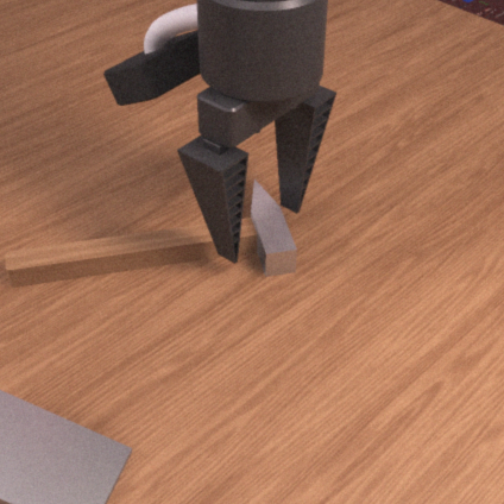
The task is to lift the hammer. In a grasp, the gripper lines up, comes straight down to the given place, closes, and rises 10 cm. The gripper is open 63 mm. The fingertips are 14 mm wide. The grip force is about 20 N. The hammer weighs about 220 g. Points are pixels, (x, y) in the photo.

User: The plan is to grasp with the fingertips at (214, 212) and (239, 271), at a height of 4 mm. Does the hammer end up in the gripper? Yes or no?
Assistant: Yes
